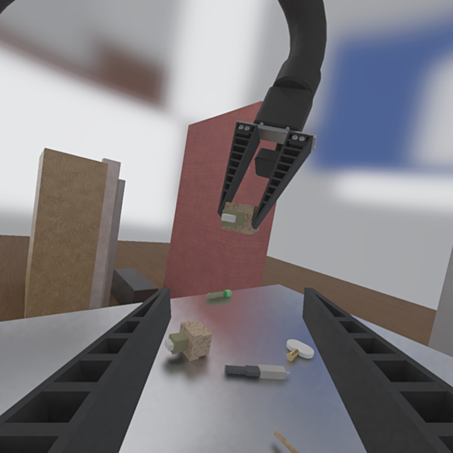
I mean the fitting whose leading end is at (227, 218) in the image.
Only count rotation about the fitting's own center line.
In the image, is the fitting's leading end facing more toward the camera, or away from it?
Toward
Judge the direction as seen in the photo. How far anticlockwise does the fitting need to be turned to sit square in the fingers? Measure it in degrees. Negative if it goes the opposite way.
-8
